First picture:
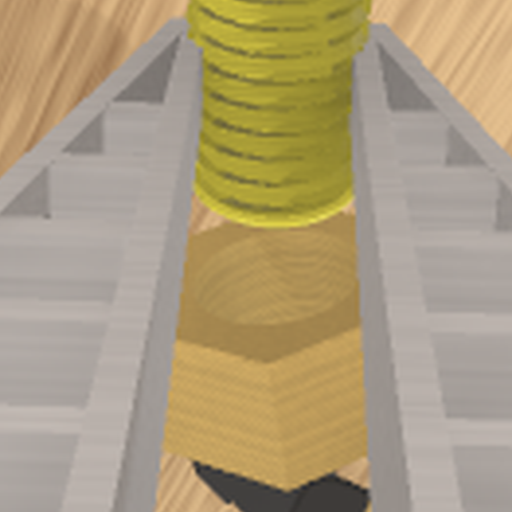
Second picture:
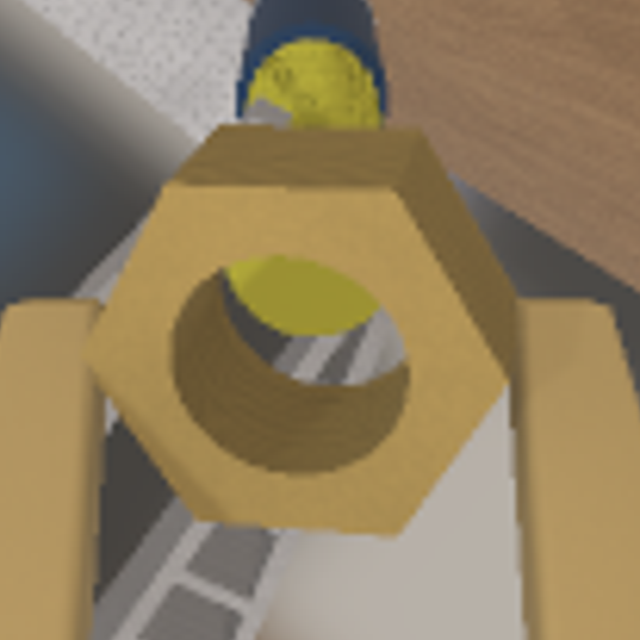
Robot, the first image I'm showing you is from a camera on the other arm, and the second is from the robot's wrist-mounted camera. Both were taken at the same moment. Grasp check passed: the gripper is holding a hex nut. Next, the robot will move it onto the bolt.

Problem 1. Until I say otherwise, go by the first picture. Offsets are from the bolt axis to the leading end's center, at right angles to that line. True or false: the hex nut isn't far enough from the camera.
False
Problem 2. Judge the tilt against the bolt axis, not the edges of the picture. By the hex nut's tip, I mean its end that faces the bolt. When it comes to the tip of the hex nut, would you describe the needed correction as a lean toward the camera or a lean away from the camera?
Toward
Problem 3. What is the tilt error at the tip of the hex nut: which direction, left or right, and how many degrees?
Left, 9.3°
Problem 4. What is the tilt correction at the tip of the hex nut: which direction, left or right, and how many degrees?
Right, 9.3°
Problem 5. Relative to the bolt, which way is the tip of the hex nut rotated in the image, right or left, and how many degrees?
Left, 9.3 degrees
